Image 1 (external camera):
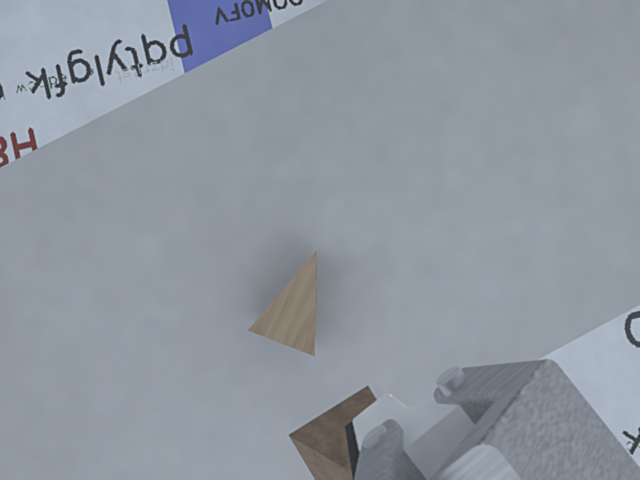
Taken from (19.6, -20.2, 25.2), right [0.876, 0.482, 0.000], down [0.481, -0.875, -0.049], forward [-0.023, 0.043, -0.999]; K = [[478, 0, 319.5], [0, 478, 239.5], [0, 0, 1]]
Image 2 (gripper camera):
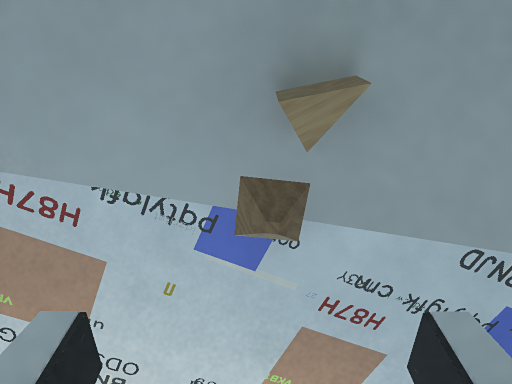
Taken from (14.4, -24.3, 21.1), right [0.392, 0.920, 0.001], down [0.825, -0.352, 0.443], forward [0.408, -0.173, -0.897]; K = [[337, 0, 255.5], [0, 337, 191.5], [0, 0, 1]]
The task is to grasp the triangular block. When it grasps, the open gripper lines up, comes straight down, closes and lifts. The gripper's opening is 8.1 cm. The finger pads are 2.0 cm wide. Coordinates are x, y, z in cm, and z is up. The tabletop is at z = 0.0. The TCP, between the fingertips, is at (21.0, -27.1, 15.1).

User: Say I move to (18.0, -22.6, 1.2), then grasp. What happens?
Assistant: It's held firmly, and lifts cleanly.

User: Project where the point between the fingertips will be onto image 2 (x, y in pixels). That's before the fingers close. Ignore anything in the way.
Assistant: (307, 78)

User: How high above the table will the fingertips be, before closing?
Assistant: 1.2 cm

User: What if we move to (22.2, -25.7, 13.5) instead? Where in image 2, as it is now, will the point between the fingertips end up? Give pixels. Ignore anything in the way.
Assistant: (311, 309)

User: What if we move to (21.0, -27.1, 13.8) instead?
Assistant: (254, 302)

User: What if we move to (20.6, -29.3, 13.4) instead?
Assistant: (182, 305)

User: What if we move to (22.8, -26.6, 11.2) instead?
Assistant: (284, 281)

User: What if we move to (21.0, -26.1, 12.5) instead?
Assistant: (284, 263)

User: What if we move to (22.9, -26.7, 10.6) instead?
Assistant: (282, 273)
